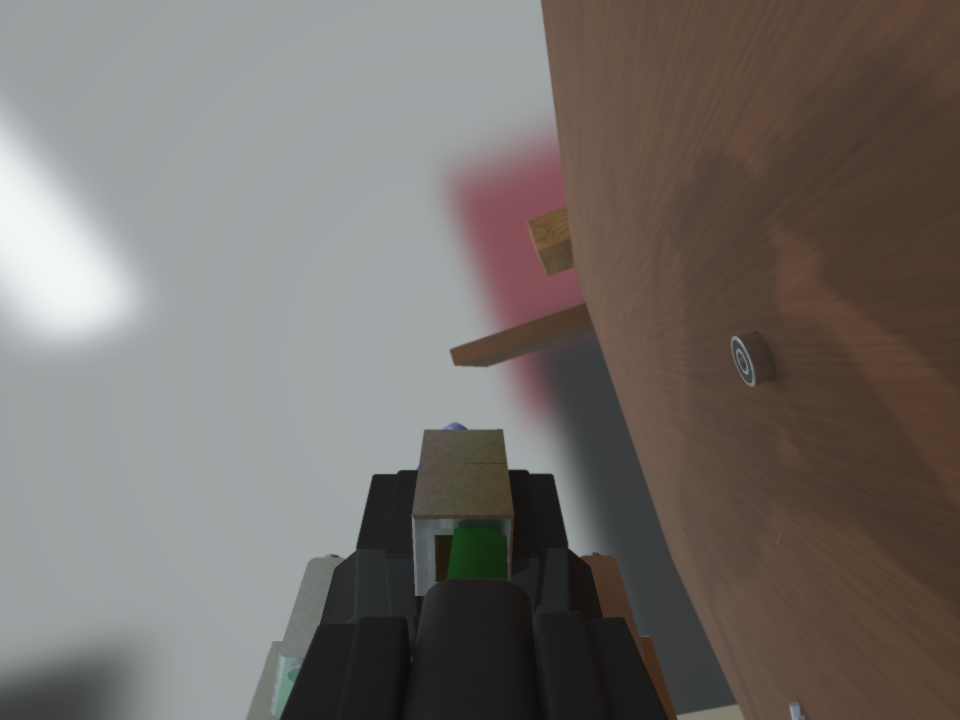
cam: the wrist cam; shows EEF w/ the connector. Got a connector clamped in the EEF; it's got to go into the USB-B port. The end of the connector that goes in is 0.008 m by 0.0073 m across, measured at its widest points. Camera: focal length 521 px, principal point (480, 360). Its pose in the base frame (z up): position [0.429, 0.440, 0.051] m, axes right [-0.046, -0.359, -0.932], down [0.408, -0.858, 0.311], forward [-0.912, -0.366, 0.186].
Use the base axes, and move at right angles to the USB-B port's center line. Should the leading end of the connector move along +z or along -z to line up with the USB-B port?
+z
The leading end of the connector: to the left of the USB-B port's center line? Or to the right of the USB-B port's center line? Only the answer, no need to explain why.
right
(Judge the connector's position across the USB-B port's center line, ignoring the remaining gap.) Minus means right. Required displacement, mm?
2.6 mm
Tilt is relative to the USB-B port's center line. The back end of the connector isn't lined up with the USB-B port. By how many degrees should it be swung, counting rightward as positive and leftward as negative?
+3.4°
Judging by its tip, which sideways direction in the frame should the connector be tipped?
Left
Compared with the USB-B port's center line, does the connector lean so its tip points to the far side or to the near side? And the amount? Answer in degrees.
6.3° to the far side
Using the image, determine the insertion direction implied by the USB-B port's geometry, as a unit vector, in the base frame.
[-1.00, 0.00, 0.08]
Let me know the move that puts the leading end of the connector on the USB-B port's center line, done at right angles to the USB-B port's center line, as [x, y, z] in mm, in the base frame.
[0.2, -1.1, 3.2]
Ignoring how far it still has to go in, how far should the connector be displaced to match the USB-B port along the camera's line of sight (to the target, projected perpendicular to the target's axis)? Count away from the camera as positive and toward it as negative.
+2.2 mm
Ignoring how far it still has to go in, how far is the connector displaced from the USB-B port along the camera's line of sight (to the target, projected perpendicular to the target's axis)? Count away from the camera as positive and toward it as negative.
-2.2 mm
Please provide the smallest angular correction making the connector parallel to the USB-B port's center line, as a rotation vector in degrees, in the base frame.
[-1, 1, -7]
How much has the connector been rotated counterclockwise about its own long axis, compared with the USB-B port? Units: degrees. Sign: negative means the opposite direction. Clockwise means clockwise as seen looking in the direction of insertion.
+1.0
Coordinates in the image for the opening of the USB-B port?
(462, 558)
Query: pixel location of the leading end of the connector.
(480, 551)
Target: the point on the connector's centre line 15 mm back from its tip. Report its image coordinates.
(476, 635)
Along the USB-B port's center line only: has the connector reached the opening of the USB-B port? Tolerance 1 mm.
yes
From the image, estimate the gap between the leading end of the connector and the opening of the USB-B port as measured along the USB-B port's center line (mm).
1.0
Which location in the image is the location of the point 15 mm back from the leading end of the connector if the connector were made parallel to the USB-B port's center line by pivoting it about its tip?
(484, 646)
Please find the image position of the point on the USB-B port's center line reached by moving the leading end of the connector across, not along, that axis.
(462, 563)
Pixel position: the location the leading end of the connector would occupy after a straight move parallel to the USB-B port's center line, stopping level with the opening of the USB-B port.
(480, 546)
